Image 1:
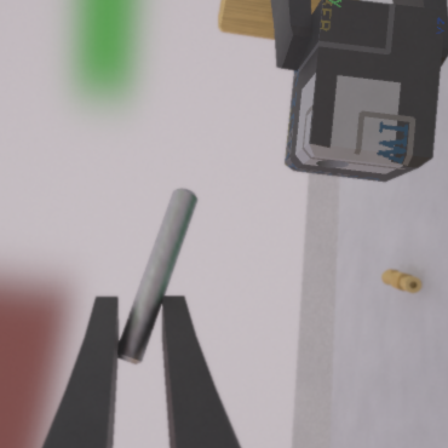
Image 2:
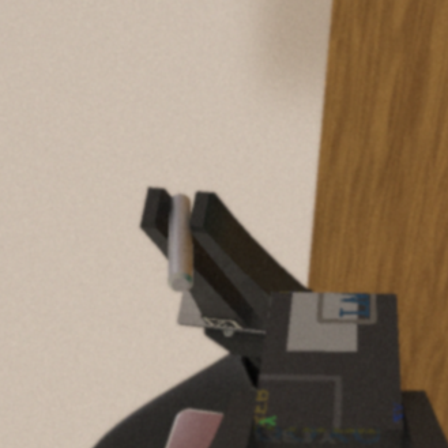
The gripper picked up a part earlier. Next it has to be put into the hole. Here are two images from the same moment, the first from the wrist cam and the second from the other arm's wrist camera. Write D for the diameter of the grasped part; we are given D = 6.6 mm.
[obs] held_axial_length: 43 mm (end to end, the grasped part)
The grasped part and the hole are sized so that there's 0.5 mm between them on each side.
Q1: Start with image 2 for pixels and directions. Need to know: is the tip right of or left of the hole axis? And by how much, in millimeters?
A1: left, 33.9 mm
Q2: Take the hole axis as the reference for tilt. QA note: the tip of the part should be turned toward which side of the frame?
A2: Left
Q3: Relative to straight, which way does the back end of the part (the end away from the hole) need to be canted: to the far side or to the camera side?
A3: Camera side
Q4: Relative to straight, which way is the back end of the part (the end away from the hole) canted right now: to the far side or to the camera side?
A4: Far side
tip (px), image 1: [186, 192]
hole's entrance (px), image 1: [332, 164]
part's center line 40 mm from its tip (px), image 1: [132, 347]
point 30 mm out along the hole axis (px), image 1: [320, 286]
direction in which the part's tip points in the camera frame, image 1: [0.33, -0.92, 0.21]
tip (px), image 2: [180, 284]
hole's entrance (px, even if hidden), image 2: [310, 324]
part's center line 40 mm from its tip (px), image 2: [180, 207]
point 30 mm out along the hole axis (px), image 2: [316, 243]
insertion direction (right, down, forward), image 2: [-0.04, 0.77, -0.64]
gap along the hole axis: 10.5 mm
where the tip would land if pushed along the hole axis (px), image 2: [171, 315]
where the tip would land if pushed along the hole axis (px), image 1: [191, 150]
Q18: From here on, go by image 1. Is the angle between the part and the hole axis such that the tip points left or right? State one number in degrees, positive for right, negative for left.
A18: +11
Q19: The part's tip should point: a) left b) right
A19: a
